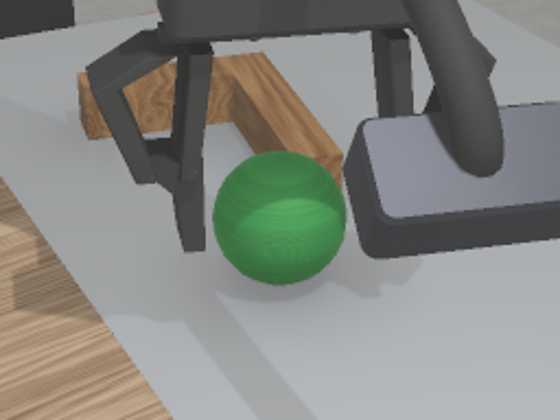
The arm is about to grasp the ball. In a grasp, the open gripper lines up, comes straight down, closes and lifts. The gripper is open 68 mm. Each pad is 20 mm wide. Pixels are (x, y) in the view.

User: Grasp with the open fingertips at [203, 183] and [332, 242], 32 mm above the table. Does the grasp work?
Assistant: Yes
